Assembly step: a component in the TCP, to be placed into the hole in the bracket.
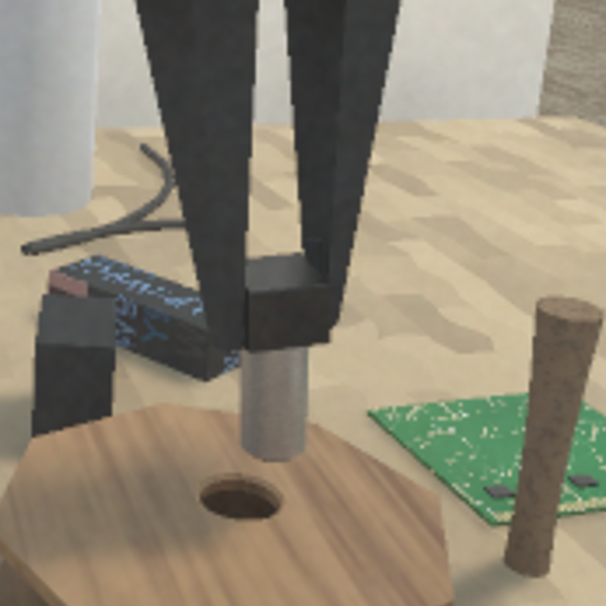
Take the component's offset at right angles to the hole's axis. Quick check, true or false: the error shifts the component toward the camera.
False
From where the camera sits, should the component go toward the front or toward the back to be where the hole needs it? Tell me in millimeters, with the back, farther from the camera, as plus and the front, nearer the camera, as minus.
-3.5 mm
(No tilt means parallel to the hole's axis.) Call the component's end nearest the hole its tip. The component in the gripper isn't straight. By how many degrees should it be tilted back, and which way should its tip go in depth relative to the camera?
4°, tip toward the camera
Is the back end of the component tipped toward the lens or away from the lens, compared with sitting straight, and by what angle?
Toward the lens, 4°
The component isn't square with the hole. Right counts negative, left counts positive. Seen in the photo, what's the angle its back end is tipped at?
4°
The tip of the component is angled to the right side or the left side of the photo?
It is angled to the right side.
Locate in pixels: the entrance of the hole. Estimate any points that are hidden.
(240, 496)
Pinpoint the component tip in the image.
(272, 449)
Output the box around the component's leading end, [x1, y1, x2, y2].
[248, 436, 297, 463]
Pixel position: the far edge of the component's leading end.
(273, 436)
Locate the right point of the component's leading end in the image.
(297, 451)
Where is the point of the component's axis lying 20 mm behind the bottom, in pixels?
(274, 376)
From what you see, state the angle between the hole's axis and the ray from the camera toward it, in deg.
60
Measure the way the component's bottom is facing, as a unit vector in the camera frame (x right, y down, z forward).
[0.04, 0.94, 0.33]
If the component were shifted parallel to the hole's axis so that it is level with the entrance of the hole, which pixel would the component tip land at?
(268, 492)
